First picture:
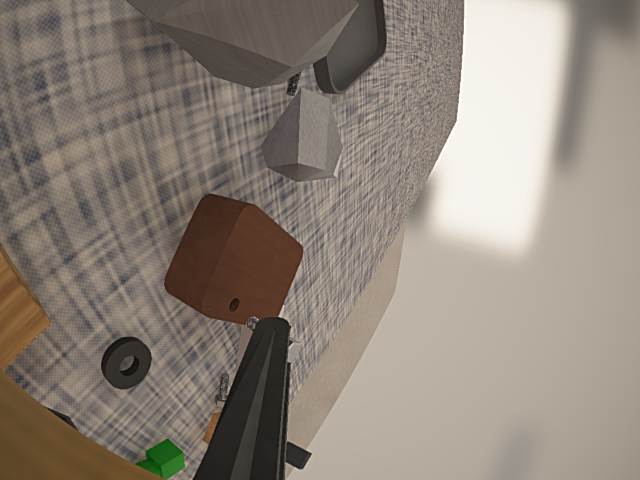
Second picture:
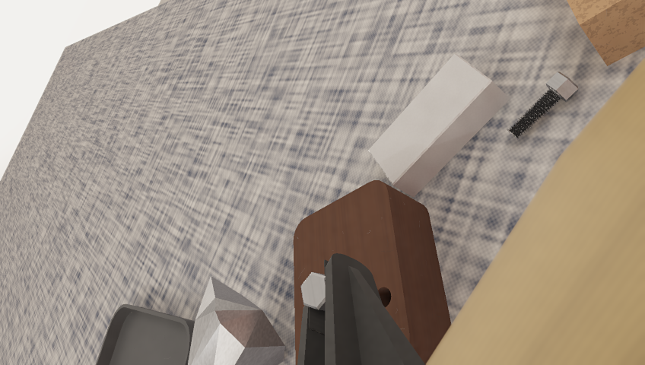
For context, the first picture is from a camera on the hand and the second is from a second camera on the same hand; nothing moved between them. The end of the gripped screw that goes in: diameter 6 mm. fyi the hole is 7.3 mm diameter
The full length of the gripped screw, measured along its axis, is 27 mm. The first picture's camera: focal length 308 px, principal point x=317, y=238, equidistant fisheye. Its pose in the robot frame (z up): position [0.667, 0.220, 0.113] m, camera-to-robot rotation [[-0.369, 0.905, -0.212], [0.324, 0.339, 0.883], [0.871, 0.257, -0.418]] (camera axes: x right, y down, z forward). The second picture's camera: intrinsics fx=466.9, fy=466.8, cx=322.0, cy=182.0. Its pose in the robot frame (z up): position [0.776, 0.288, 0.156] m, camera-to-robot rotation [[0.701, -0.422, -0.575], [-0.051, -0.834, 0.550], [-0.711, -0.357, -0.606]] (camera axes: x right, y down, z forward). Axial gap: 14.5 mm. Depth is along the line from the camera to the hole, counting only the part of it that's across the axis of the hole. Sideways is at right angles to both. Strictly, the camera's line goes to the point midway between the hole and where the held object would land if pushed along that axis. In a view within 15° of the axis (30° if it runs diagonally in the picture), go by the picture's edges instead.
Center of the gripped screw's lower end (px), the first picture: x=251, y=321
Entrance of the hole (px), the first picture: x=234, y=305
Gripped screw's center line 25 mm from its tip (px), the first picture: x=289, y=351
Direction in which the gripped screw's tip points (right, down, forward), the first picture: [-0.74, -0.31, 0.59]
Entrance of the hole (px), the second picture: x=382, y=297
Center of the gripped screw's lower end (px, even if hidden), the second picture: x=363, y=296
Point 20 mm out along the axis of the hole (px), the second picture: x=343, y=284
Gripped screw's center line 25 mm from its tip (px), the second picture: x=317, y=290
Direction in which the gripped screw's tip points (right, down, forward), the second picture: [0.59, 0.26, 0.77]
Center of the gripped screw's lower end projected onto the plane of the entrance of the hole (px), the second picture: x=391, y=305
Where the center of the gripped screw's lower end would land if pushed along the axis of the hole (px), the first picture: x=227, y=309
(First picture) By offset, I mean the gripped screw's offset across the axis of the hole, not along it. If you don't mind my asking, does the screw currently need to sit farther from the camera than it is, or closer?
farther
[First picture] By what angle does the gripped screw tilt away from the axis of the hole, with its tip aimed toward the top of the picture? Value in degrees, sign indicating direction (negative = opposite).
9
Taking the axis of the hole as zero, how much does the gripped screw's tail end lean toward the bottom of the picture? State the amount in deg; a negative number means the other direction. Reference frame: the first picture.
9
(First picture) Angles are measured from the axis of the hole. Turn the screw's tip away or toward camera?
toward
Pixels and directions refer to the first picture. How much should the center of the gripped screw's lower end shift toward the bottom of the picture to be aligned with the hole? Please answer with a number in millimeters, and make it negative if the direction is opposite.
-3.6
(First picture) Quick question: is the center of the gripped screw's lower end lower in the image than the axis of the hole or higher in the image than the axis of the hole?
Lower
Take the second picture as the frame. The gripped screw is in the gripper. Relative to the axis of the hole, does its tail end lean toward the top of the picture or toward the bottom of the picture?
Down
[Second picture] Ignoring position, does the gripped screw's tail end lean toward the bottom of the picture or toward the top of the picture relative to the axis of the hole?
Down
